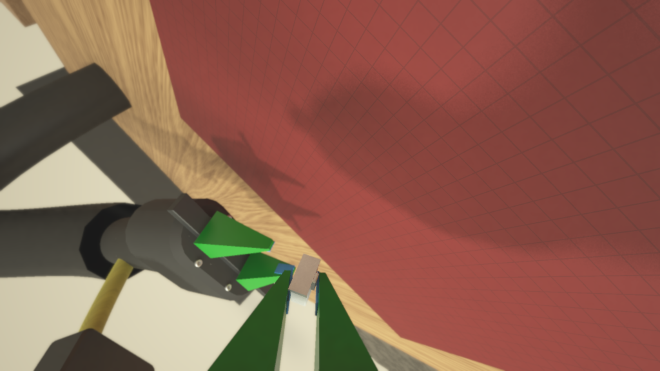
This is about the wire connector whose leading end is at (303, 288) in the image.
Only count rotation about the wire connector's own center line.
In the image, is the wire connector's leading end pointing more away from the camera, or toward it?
Away
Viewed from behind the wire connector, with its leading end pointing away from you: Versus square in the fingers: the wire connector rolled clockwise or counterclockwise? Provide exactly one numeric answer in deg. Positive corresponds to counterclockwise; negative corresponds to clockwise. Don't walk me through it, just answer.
-17
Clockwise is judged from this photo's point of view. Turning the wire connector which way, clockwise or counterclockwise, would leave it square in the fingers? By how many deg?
17 deg counterclockwise
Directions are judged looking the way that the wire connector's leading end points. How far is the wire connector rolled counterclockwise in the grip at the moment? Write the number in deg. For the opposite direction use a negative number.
-17
